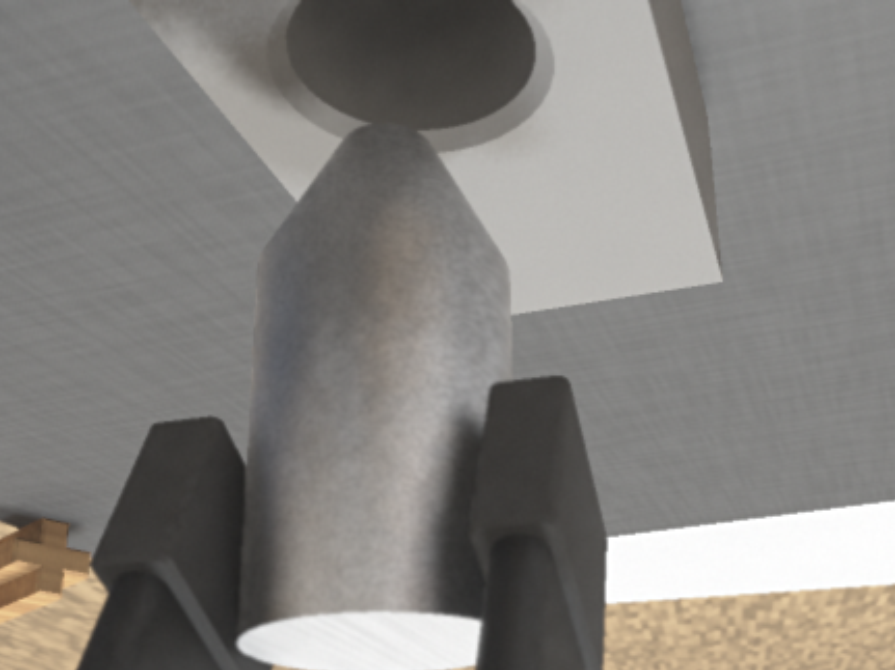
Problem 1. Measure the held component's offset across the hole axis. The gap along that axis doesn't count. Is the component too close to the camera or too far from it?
Too far
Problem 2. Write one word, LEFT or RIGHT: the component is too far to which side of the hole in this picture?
LEFT
